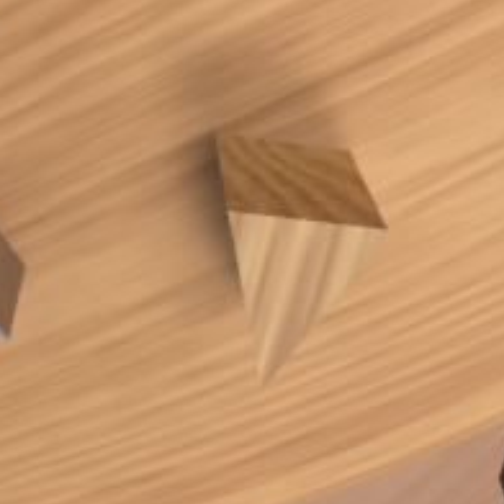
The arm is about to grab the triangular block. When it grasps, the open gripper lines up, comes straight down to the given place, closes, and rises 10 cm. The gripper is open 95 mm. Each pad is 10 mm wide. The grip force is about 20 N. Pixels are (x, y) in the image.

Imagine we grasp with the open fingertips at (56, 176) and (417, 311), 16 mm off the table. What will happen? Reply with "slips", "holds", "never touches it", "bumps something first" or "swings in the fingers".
holds
